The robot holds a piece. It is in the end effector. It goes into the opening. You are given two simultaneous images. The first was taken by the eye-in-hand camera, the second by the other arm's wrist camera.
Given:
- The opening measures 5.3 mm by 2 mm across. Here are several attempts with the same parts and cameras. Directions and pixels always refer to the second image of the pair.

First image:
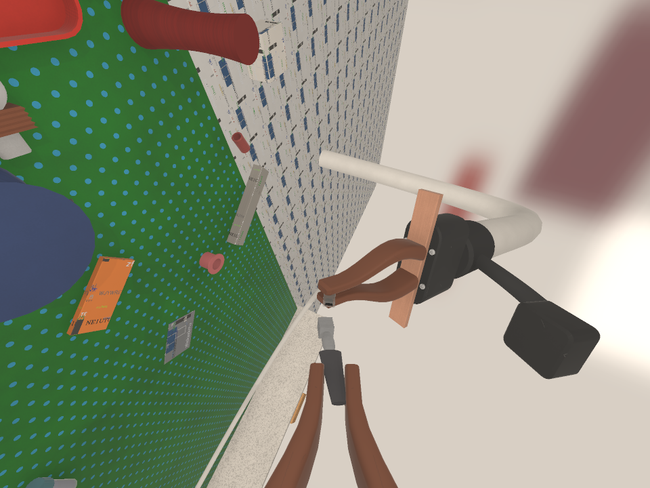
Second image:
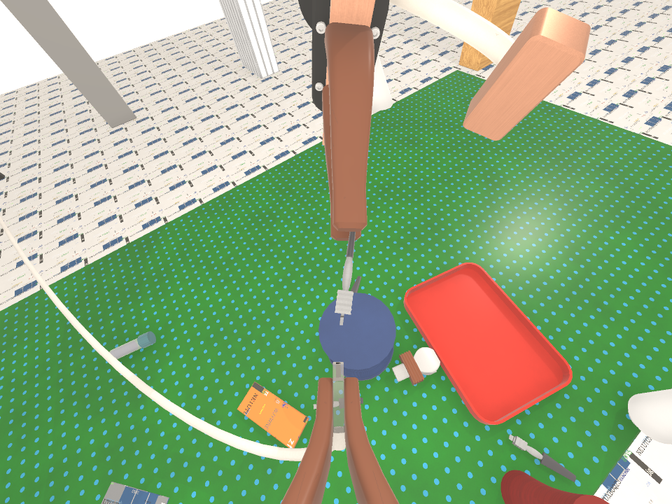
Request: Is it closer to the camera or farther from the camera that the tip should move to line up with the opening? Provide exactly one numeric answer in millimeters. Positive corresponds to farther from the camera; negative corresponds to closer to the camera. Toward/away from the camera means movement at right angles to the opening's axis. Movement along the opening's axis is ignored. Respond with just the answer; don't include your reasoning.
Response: -3
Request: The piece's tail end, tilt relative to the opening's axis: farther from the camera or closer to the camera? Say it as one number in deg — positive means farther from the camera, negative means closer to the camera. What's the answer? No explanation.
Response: -8
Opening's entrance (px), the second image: [338, 363]
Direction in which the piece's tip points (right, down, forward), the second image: [-0.13, 0.98, -0.14]

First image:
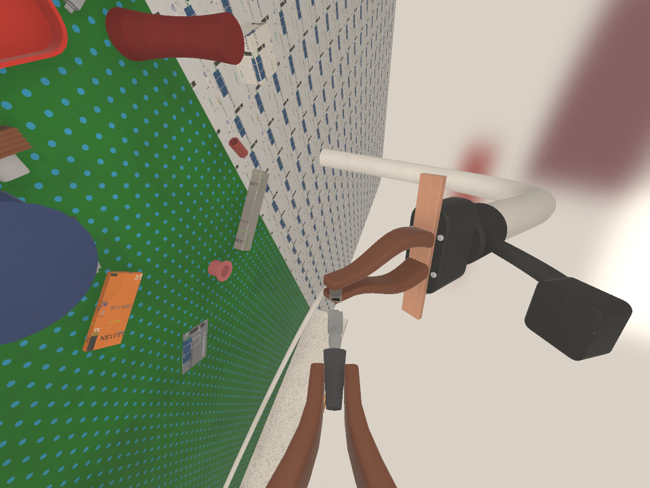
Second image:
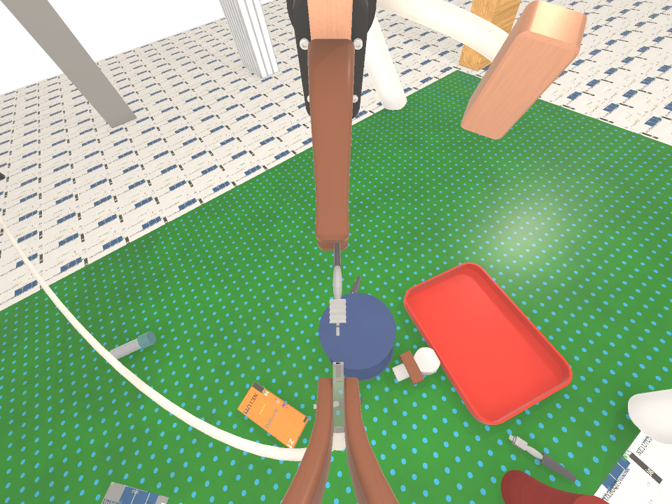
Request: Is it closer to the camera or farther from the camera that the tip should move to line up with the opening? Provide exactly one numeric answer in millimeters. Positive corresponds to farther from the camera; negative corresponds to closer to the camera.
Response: 0
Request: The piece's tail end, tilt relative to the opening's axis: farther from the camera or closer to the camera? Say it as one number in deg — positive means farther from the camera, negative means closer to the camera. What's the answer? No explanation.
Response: 0
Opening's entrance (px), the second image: [338, 363]
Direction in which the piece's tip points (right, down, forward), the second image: [0.01, 0.96, -0.28]

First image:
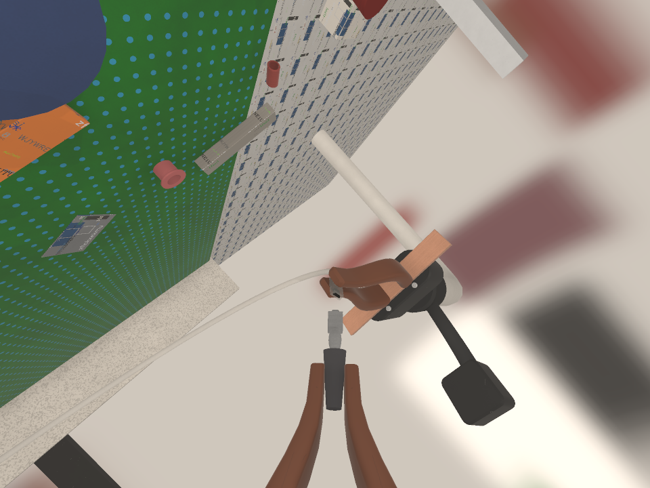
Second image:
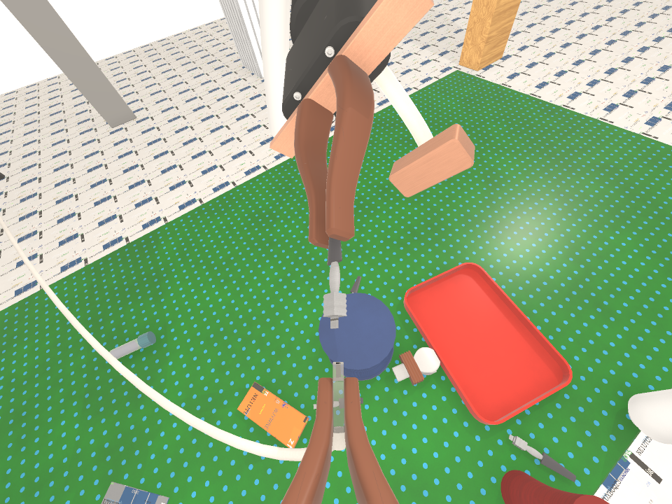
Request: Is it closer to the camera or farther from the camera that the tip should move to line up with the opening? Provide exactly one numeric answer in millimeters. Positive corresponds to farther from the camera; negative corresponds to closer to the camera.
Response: -1
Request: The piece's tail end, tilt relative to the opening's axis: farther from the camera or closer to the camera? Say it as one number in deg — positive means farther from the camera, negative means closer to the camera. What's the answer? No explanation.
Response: 5
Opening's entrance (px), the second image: [338, 363]
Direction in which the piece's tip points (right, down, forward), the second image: [0.01, 0.93, -0.36]

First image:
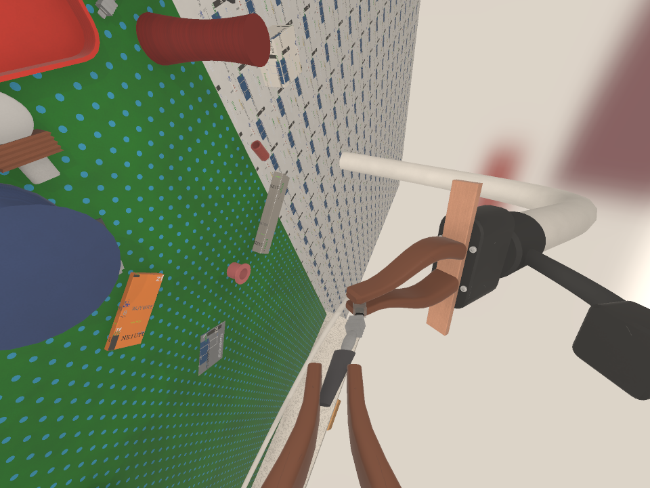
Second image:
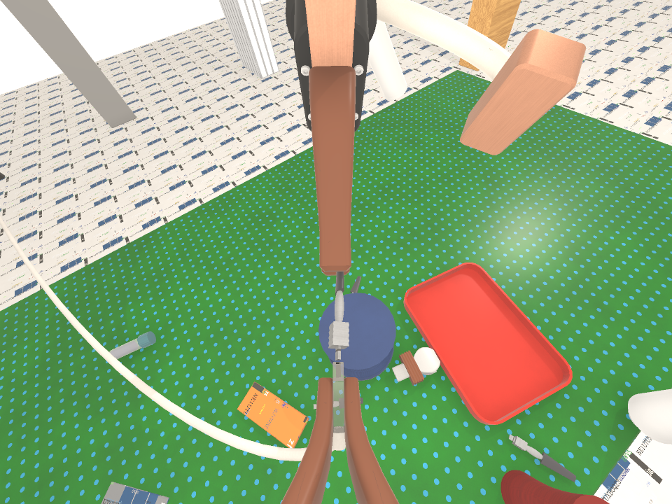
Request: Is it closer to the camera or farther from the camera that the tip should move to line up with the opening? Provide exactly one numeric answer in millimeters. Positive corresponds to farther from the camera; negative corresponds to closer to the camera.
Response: 0
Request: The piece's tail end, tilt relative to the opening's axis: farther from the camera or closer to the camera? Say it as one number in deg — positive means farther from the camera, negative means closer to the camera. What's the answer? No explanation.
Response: 14
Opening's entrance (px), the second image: [338, 363]
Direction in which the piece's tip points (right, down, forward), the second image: [-0.02, 0.86, -0.50]
